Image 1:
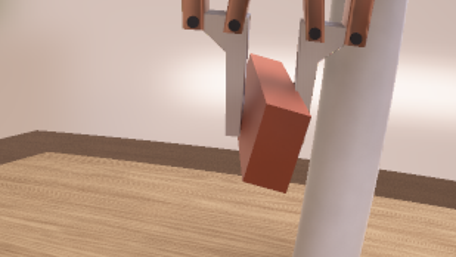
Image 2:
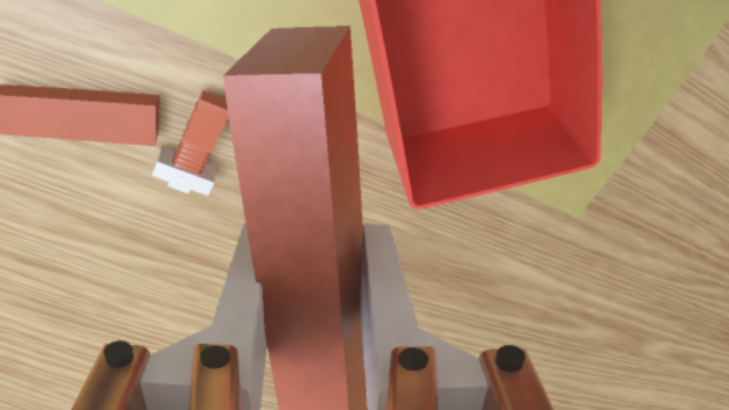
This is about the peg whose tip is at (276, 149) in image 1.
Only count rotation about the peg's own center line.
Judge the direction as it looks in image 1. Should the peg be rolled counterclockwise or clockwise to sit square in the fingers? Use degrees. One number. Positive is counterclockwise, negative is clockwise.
11

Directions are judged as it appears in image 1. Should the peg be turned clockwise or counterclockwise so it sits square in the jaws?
Counterclockwise
